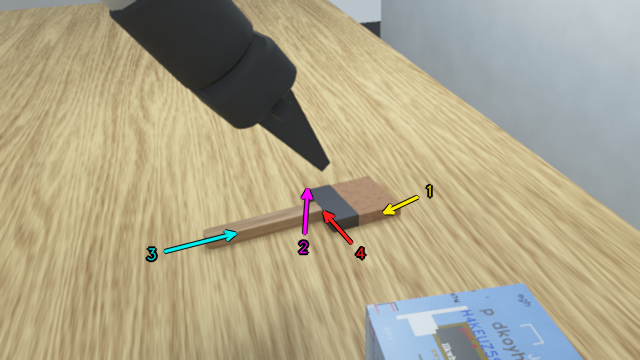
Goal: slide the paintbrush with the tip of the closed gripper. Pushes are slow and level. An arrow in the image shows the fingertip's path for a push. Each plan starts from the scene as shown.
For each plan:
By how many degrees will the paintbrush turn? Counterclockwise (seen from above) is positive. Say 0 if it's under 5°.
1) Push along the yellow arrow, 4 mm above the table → -8
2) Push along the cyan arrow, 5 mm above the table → 0
